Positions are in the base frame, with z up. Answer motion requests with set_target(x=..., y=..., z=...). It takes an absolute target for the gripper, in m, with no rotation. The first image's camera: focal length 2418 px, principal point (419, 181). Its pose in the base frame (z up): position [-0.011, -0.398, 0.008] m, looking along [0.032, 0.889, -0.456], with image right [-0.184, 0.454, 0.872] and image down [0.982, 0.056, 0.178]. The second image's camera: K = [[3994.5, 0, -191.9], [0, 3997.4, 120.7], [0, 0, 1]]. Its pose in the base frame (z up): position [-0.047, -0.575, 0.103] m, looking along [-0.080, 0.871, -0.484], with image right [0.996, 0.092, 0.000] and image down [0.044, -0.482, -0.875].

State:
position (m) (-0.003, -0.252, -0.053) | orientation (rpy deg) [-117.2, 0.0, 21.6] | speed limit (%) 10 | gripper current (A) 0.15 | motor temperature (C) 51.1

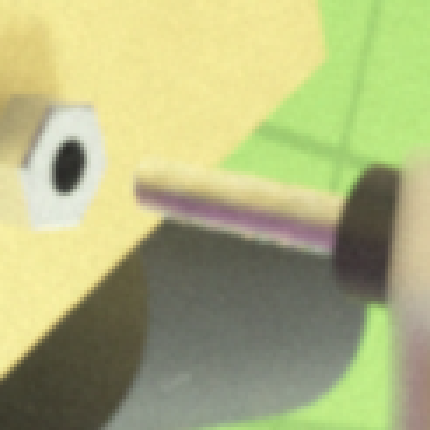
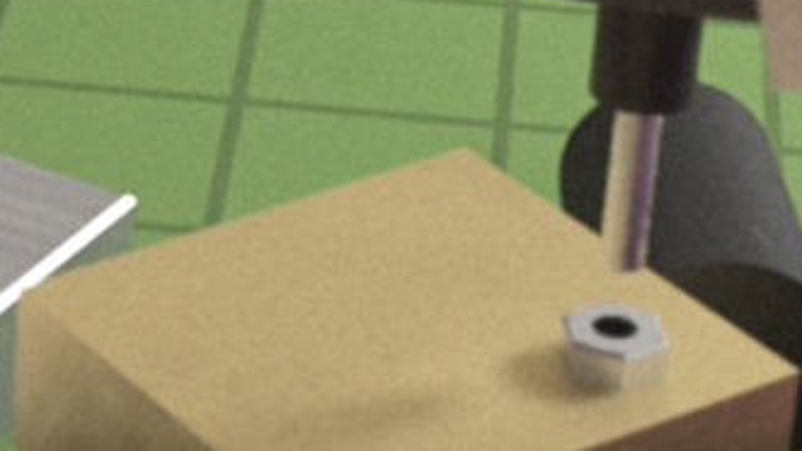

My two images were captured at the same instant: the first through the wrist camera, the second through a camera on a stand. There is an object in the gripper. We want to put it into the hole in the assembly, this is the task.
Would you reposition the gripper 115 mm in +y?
set_target(x=-0.003, y=-0.137, z=-0.053)
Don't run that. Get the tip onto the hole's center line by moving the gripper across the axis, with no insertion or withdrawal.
set_target(x=-0.003, y=-0.252, z=-0.053)
